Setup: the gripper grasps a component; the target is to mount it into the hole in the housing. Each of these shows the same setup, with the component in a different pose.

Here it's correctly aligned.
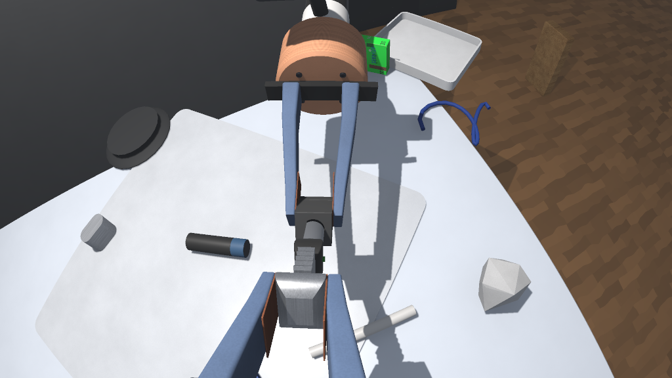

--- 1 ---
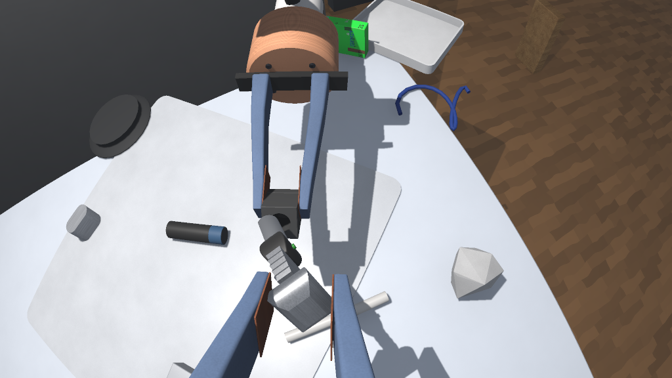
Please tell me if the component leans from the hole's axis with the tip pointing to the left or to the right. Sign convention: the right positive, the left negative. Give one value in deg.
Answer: -20

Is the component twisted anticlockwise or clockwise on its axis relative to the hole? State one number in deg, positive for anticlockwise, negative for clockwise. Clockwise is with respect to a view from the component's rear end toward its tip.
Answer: 31
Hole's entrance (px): [279, 223]
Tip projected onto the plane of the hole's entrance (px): [270, 216]
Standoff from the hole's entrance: 12 mm

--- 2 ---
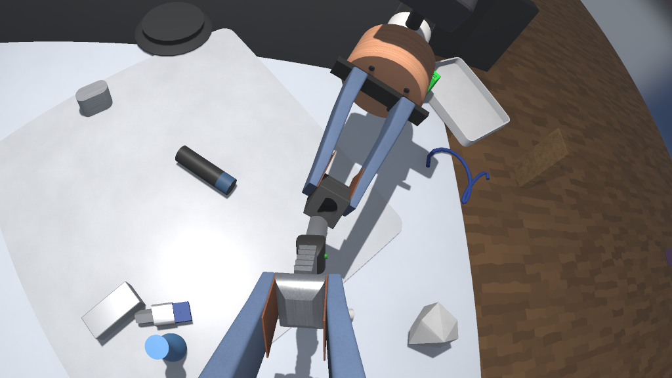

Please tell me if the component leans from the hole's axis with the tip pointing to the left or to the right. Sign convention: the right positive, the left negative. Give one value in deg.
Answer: 1

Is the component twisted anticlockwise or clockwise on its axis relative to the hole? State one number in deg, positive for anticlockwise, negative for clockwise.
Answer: 30
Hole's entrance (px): [326, 207]
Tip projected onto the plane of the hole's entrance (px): [318, 213]
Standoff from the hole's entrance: 18 mm

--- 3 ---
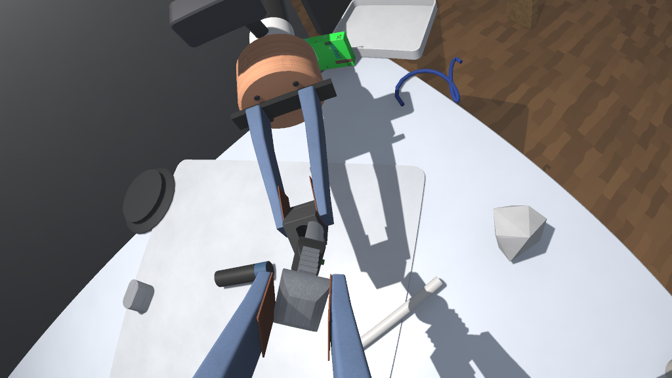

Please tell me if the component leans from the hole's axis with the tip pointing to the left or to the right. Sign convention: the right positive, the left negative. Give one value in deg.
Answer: 0

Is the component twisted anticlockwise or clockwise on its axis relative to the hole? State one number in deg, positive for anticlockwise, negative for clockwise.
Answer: -32
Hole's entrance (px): [304, 234]
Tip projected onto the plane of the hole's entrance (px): [313, 224]
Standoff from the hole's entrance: 10 mm

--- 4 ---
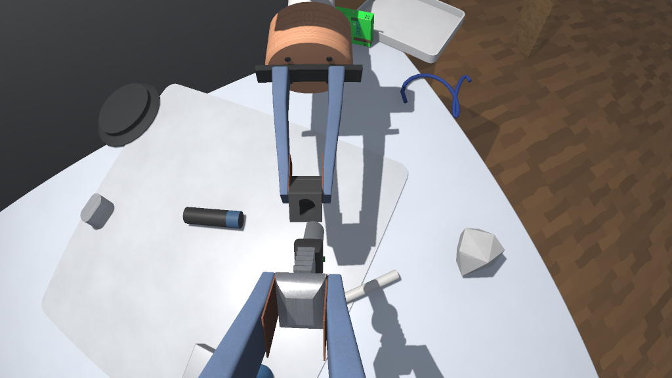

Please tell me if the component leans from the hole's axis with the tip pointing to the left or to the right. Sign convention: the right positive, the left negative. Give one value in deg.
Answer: 3

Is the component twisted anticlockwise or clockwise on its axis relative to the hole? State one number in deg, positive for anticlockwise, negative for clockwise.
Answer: 0
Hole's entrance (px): [305, 207]
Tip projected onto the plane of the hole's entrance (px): [314, 208]
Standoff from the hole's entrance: 29 mm

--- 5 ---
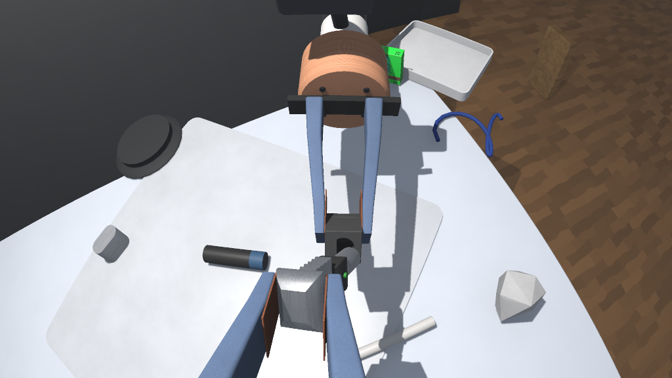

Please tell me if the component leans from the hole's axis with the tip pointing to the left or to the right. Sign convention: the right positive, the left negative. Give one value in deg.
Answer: 17

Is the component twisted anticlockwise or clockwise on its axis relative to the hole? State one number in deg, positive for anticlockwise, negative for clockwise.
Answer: 5
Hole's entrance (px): [343, 247]
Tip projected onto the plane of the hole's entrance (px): [349, 253]
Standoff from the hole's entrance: 5 mm

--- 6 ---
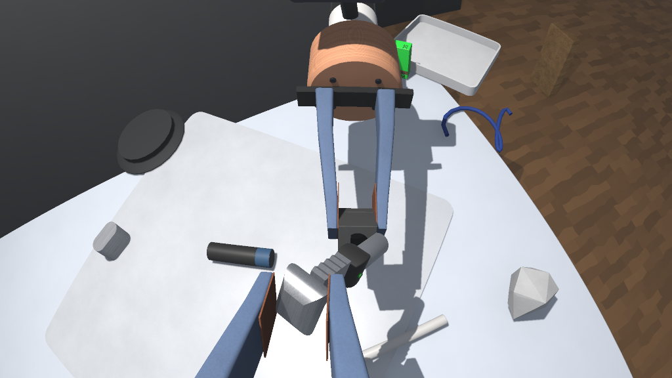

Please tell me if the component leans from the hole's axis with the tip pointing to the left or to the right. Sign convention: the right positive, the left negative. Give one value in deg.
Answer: 32

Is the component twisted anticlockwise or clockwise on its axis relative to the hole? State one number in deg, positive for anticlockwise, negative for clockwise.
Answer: -20
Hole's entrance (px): [357, 243]
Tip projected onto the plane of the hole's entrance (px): [378, 241]
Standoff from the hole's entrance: 3 mm

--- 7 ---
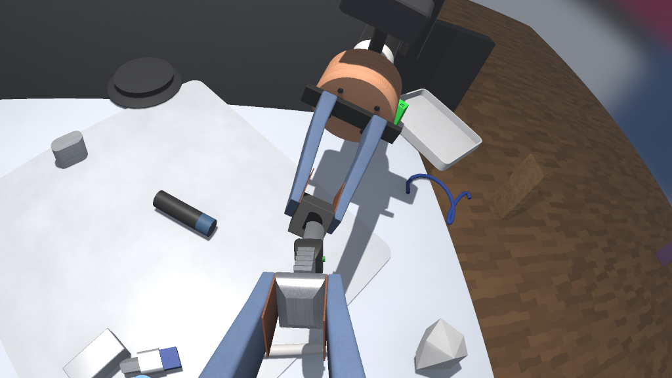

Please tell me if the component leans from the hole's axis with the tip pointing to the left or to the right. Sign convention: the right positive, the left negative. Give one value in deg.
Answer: 4

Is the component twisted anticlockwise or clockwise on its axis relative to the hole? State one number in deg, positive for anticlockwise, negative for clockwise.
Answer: 25
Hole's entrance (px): [311, 222]
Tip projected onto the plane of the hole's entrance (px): [313, 228]

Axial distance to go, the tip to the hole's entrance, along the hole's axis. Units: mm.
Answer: Can't tell exactly from nearly end-on: roughly 0 to 19 mm. A look from the side would help.
